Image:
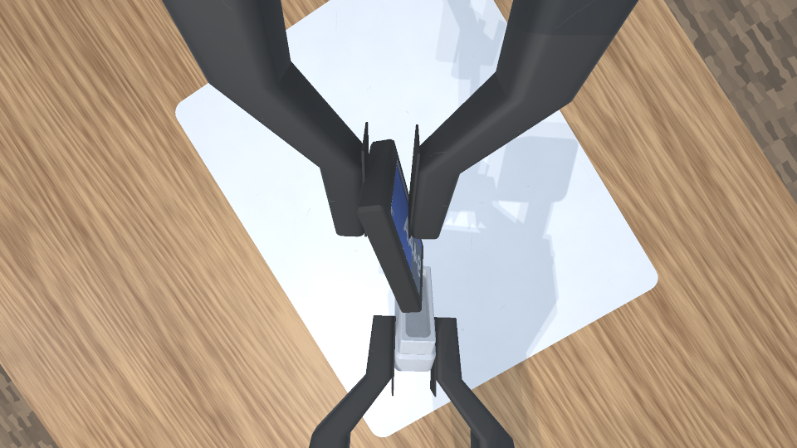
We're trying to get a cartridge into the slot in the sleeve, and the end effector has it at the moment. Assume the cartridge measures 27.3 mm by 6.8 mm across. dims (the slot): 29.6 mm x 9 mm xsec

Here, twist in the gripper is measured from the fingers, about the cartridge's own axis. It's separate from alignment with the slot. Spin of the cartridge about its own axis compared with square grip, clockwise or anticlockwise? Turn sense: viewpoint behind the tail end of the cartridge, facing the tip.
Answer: clockwise

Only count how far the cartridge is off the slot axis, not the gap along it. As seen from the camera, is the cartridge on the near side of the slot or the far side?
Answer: near

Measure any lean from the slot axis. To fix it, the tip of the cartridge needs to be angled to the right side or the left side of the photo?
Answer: It needs to be angled to the left side.

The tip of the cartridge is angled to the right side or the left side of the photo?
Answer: It is angled to the right side.

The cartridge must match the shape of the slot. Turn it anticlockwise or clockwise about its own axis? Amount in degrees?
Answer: anticlockwise, 4°

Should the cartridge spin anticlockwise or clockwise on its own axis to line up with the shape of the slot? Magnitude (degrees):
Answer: anticlockwise, 4°
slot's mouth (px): (417, 300)
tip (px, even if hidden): (413, 277)
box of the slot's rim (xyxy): [405, 268, 430, 337]
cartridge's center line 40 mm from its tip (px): (384, 192)
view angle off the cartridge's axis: 36°
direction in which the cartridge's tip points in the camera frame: [0.22, 0.67, 0.71]
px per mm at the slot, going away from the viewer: 2.3
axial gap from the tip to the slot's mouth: 16.0 mm
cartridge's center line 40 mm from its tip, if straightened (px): (426, 190)
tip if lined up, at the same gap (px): (421, 276)
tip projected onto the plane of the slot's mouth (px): (410, 301)
